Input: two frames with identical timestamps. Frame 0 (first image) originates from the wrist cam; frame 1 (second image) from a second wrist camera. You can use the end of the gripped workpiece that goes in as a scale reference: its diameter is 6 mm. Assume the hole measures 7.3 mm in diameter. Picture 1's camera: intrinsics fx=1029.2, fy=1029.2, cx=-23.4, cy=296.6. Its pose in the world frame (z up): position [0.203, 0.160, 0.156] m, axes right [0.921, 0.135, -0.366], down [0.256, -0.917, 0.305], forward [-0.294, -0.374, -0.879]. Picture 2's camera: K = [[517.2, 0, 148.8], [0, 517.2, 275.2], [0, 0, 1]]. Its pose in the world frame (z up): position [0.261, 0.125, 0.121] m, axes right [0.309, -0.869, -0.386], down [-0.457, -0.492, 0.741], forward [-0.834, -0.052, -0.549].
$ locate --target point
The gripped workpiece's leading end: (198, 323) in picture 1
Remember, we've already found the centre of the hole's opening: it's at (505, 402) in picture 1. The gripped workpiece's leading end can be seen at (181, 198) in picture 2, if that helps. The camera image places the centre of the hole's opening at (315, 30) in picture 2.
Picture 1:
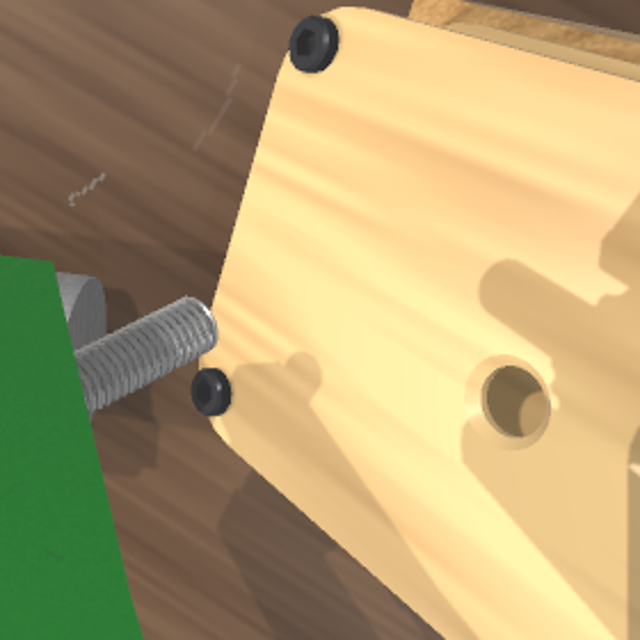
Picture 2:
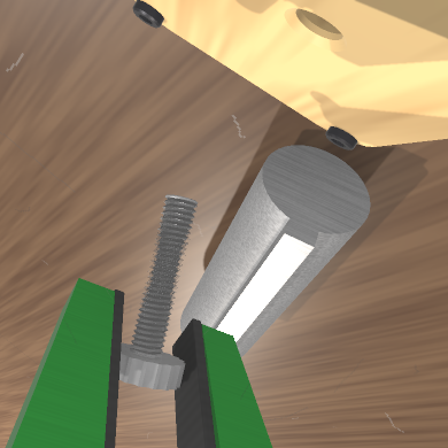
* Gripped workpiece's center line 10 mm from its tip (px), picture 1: (121, 362)
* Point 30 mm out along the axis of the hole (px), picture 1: (276, 424)
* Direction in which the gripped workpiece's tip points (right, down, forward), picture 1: [0.82, -0.36, 0.44]
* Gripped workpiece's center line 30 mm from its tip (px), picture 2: (142, 366)
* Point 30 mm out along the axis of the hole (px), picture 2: (198, 219)
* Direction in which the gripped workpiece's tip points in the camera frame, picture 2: [0.23, -0.97, -0.02]
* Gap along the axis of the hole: 0.0290 m
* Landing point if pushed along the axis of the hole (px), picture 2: (275, 45)
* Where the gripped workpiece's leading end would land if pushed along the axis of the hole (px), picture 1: (407, 315)

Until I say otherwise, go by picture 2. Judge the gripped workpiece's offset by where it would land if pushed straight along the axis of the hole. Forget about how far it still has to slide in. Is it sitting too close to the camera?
No

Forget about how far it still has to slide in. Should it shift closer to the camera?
Yes

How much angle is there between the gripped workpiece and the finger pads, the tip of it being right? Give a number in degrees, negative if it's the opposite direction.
-8

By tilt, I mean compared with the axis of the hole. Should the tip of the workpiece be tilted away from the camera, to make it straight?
No

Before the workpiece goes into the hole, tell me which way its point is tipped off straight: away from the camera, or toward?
Away

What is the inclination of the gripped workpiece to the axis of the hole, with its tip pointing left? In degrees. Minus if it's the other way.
18

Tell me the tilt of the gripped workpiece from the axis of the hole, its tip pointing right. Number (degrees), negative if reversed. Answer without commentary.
-18

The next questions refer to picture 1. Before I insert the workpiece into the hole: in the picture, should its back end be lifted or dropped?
Lifted
